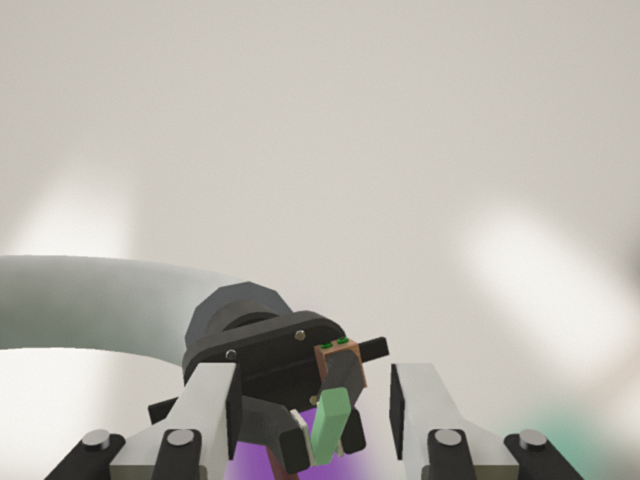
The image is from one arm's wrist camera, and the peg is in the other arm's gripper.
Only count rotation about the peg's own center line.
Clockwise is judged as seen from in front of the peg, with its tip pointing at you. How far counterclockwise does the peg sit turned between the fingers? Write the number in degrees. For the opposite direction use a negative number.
-9
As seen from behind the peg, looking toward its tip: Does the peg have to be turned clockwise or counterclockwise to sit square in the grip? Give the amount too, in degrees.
9° clockwise
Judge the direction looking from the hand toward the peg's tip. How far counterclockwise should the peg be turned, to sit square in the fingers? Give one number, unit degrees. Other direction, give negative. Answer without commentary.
-9
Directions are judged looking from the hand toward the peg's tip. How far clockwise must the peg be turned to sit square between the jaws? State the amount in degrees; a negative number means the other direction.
+9
